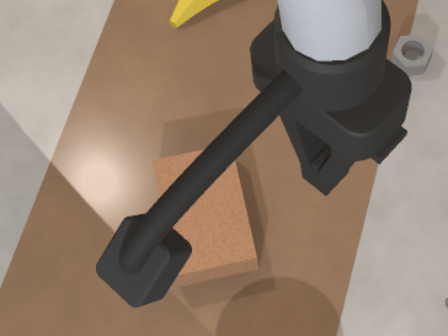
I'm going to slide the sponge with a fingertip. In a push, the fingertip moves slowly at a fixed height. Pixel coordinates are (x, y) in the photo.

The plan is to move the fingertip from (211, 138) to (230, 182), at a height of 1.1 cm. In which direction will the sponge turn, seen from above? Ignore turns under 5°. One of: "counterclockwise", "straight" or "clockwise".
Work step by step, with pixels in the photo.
In the photo, it goes mostly down.
The center of mass is at (205, 214).
The push's line passes right of the center of mass.
Pushing down, right of the center of mass, turns it clockwise.
Answer: clockwise
